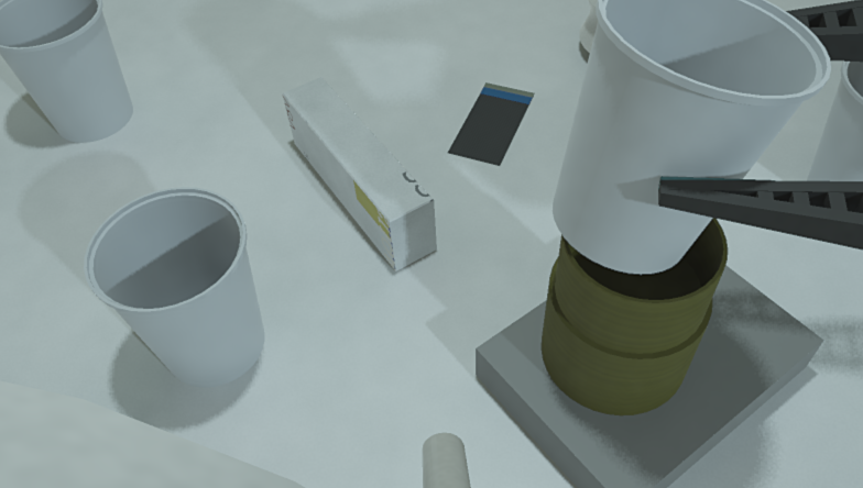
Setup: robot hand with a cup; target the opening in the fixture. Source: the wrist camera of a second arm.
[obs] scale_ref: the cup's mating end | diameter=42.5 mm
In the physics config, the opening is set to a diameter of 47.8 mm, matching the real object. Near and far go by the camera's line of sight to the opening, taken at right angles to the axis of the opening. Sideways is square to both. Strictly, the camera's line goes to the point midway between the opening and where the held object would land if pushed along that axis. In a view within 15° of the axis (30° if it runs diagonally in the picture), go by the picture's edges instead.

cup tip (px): [619, 222]
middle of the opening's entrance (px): [643, 237]
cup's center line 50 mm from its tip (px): [684, 87]
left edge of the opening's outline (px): [569, 220]
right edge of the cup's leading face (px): [686, 246]
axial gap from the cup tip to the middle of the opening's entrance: 6.1 mm
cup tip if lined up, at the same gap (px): [647, 224]
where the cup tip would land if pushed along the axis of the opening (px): [616, 234]
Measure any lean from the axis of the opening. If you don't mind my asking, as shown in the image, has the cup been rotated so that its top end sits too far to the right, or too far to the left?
Its top end sits 10° too far to the right.
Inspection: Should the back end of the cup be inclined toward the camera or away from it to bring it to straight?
The back end should be inclined 9° toward the camera.
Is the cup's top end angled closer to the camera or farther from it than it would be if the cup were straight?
It's angled farther from the camera.
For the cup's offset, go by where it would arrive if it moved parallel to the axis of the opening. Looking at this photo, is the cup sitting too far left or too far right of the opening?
It's sitting too far left.
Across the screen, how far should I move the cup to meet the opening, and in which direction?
8.3 mm to the right
